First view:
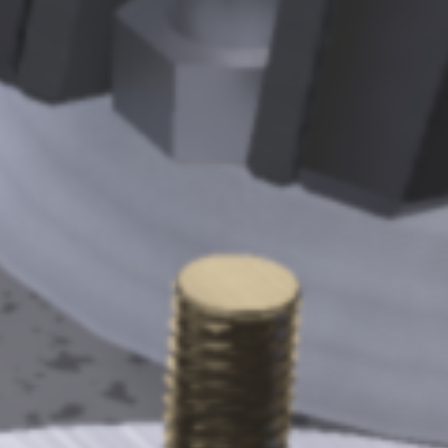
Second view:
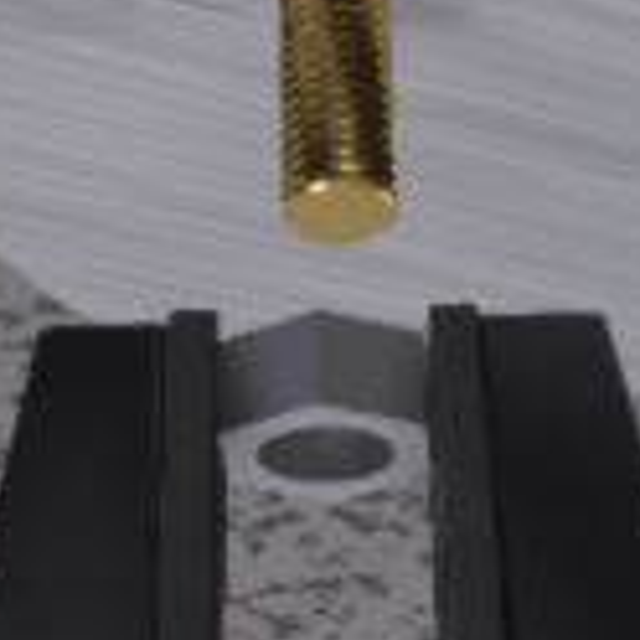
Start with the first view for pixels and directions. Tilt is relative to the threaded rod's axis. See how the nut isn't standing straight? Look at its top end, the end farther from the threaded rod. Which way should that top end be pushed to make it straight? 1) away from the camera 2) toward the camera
1
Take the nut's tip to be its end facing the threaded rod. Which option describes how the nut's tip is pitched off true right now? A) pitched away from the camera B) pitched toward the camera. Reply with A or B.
A
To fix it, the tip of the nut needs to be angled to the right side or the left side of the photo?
It needs to be angled to the left side.
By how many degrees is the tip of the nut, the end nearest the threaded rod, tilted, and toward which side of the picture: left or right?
2° to the right
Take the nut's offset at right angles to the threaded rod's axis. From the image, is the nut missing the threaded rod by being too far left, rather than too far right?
Yes
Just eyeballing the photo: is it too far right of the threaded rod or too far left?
It's too far left.
